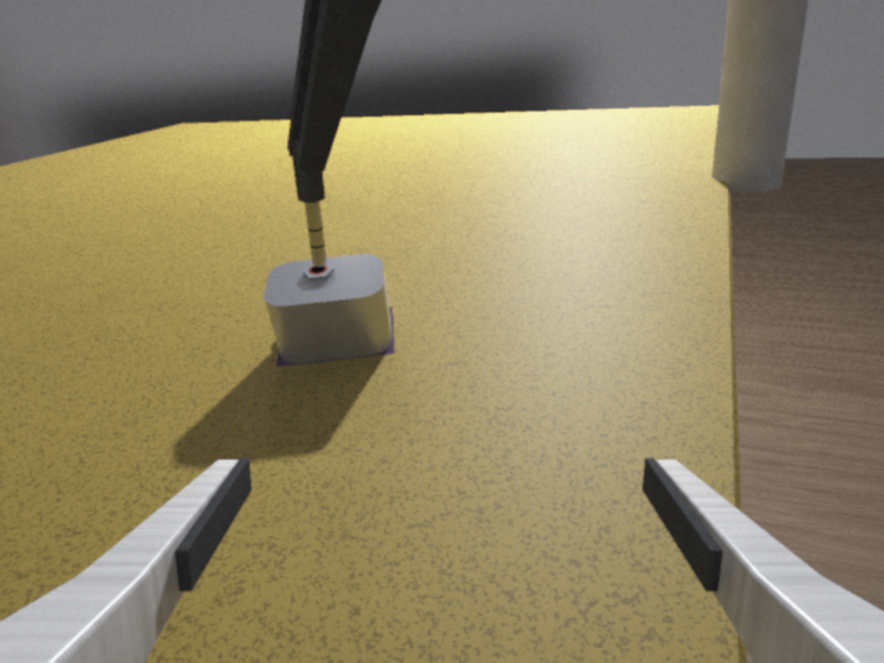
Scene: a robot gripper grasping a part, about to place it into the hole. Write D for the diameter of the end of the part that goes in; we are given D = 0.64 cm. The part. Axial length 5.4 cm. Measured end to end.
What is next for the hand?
Swing the part's back end 4 deg to the left and 5 deg toward the viewer, pivoting on its tip. Move the part 1.3 mm to the left and 11.6 mm away from the viewer. Then guide it straight in.
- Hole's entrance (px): x=317, y=269
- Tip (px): x=319, y=264
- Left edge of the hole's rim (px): x=310, y=270
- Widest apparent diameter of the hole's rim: 16 px
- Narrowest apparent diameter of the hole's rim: 8 px
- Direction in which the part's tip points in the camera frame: [0.01, 0.85, 0.53]
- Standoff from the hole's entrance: 9.2 mm
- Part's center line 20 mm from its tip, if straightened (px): x=311, y=223
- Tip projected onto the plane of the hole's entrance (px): x=323, y=282
